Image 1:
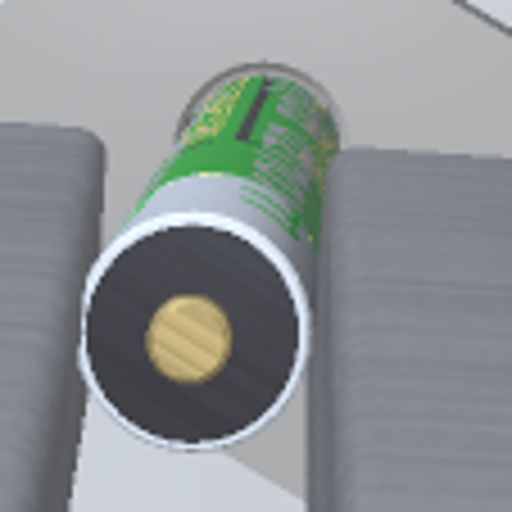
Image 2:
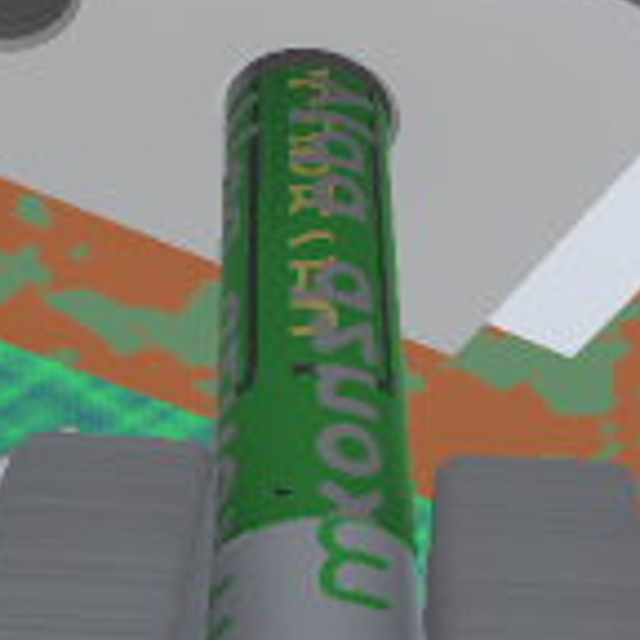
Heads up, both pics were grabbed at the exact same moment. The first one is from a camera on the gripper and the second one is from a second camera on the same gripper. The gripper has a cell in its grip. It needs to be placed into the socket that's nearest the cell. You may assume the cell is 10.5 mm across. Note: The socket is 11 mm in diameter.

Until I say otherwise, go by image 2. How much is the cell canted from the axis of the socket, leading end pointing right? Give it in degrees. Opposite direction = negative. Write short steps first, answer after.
Leading end at x=305, y=124
30 mm back along its center line: x=312, y=501
If it were straight, that would be at x=266, y=505
The difference has a component of 46.1 px right
At about 19.21 px/mm, that's 46.1 / 19.21 = 2.4 mm
Its back end leans asin(2.4 / 30) = 5° that way, so its leading end points left
Answer: -5
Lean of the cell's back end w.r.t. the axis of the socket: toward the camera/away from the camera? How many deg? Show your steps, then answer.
Leading end at x=305, y=124
30 mm back along its center line: x=312, y=501
If it were straight, that would be at x=266, y=505
The difference has a component of 5.8 px toward the camera
At about 11.43 px/mm, that's 5.8 / 11.43 = 0.5 mm
Its back end leans asin(0.5 / 30) = 1° that way, so its leading end points away from the camera
Answer: toward, 1°
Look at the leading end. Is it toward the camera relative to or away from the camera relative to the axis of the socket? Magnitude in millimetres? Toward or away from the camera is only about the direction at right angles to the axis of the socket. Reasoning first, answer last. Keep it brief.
Leading end at x=305, y=124, socket at x=307, y=118
Gap along the axis ≈ 0.5 mm
Pushed straight in, it lands at x=306, y=118
Its miss has a component of 0.7 px away from the camera
Scale that way ≈ 11.26 px/mm
Offset = 0.7 / 11.26 = 0.1 mm
Answer: away, 0.1 mm
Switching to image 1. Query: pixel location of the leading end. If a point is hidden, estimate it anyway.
x=262, y=151
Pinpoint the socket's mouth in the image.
x=261, y=150
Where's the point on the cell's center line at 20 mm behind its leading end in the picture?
x=237, y=214
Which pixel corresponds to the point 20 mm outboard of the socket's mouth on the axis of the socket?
x=265, y=211
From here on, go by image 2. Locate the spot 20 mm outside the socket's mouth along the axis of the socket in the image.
x=282, y=350
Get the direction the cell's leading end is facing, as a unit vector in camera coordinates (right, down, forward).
[-0.07, -0.64, 0.76]
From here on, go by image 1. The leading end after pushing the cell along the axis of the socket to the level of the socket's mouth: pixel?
x=262, y=150
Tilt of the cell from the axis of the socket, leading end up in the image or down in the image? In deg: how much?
0°
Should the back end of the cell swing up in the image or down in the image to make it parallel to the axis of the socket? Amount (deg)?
0°
